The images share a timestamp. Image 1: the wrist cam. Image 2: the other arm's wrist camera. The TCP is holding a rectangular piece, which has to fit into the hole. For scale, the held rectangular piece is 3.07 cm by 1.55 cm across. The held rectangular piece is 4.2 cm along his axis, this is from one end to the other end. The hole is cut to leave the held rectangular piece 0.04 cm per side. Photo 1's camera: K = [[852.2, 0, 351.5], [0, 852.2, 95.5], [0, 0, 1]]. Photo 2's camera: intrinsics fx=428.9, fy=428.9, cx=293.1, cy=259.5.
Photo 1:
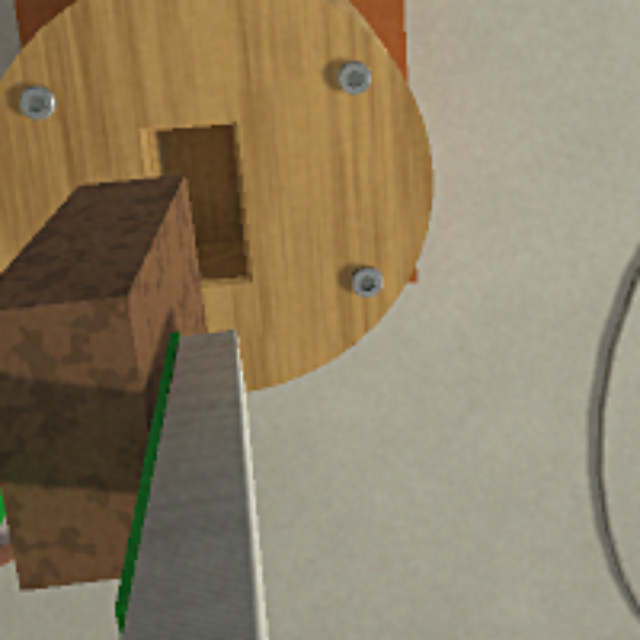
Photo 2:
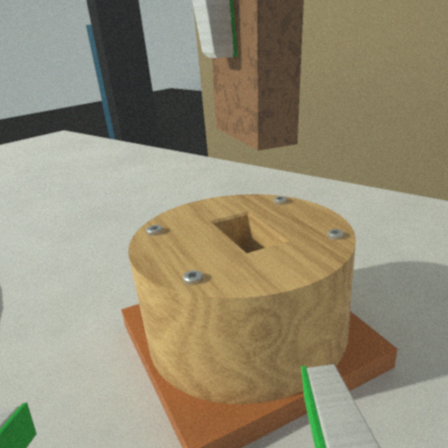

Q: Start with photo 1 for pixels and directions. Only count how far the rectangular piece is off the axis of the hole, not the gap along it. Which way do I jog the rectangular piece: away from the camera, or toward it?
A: away
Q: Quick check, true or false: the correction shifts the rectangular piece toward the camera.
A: False
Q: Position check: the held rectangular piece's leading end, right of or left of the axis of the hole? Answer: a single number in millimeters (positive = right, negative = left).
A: -4.5
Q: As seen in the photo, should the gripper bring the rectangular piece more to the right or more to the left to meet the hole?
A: It should bring it more to the right.
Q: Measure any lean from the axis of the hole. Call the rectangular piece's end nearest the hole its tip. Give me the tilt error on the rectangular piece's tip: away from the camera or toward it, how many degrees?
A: Away from the camera, 2°
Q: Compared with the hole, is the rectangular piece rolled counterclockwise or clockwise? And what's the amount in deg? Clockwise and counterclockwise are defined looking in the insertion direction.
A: counterclockwise, 2°
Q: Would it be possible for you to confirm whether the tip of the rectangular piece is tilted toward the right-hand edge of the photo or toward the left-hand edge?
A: It is tilted toward the right-hand edge.
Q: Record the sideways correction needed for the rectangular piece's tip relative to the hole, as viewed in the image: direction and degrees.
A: Left, 2°
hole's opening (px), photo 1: (197, 207)
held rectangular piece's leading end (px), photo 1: (147, 278)
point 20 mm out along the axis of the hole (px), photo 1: (186, 249)
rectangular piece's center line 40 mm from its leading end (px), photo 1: (77, 435)
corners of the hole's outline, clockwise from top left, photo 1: (145, 132), (232, 125), (247, 278), (164, 286)
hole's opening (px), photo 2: (247, 230)
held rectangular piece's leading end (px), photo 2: (254, 135)
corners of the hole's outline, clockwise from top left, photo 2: (212, 221), (247, 212), (285, 240), (247, 251)
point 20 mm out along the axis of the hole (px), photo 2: (244, 182)
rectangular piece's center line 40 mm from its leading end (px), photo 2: (253, 4)
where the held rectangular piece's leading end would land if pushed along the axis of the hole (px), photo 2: (259, 231)
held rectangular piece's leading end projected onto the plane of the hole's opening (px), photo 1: (177, 192)
